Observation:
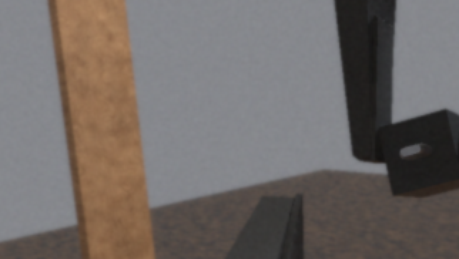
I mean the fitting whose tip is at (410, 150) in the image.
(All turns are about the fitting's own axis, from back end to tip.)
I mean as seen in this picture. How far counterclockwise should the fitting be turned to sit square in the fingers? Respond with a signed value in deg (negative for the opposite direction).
-14.1
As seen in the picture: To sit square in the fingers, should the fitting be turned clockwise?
yes
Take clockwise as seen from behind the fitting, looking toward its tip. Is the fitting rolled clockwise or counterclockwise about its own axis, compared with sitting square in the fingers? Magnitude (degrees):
clockwise, 14.1°
